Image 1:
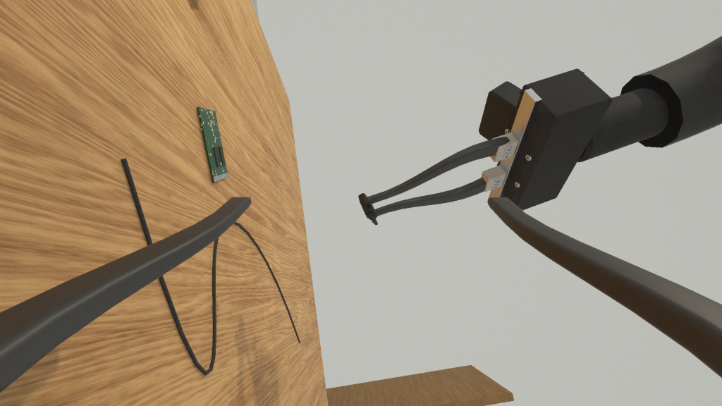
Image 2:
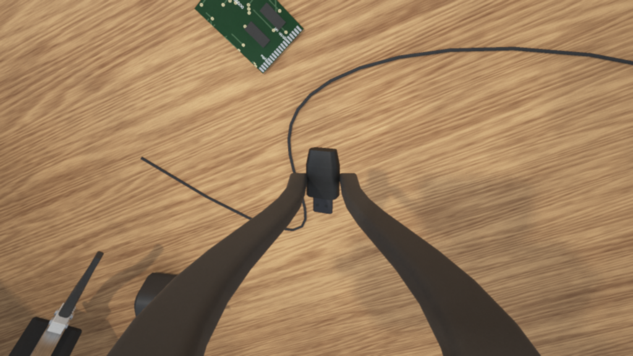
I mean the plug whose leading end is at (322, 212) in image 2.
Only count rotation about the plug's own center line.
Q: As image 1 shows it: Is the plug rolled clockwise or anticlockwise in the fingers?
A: Anticlockwise
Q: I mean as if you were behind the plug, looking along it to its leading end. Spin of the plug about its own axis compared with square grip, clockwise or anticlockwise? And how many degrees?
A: 21° clockwise
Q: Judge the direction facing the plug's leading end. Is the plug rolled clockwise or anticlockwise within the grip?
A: Anticlockwise
